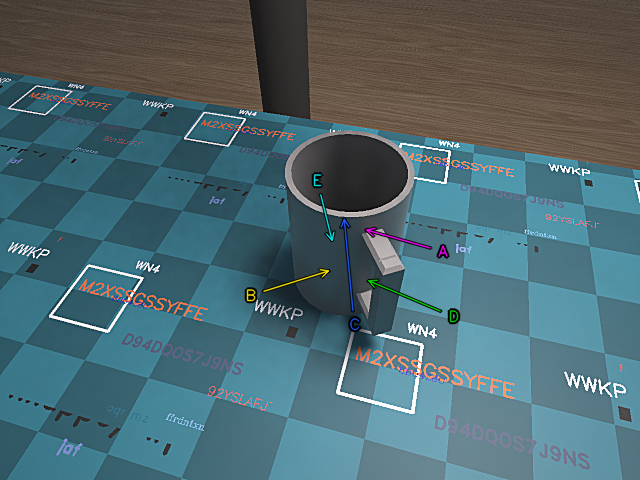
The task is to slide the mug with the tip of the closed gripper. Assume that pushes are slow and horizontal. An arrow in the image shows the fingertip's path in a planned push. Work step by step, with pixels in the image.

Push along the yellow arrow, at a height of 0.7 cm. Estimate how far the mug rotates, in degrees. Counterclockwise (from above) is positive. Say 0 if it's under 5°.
Center of mass: (349, 240)
Path: (263, 291) to (328, 270)
Looking along the push, its line passes 0.6 cm left of the center of mass.
Pushing on the left turns it clockwise.
Answer: -18
